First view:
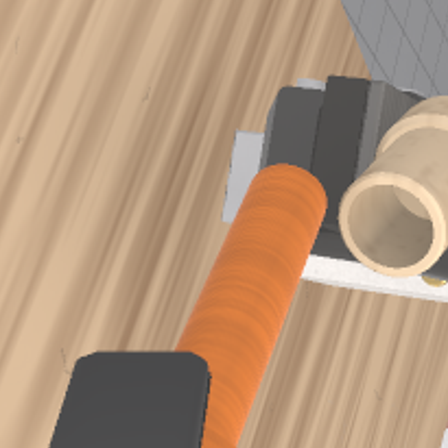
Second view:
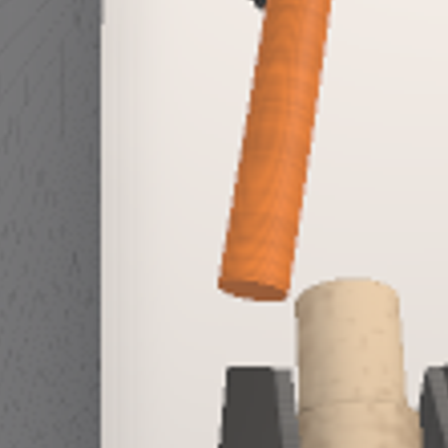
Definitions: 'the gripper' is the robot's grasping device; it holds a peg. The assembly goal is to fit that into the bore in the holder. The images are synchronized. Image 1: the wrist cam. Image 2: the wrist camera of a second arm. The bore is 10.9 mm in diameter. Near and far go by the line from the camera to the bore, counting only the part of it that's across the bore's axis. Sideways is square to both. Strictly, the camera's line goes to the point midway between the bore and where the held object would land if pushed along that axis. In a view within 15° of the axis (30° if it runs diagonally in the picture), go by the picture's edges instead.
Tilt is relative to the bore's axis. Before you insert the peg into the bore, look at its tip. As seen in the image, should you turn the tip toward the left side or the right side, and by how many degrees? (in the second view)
The right side, 11 degrees

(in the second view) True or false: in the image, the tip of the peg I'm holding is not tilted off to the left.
False

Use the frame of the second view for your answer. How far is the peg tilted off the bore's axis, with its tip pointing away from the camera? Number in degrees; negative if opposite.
7

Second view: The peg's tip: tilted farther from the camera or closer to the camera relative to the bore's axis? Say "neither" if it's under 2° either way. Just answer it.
farther

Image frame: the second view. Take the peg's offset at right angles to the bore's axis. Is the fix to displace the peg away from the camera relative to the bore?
No
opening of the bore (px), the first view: [390, 226]
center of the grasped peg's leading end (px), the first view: [287, 198]
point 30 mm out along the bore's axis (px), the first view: [291, 337]
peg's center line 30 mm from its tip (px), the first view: [226, 345]
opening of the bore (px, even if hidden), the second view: [346, 298]
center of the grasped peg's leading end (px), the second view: [252, 291]
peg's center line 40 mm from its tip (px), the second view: [294, 29]
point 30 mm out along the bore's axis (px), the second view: [332, 104]
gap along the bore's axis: 2.4 mm
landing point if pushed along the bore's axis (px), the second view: [253, 307]
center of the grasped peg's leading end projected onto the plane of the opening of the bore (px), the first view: [295, 191]
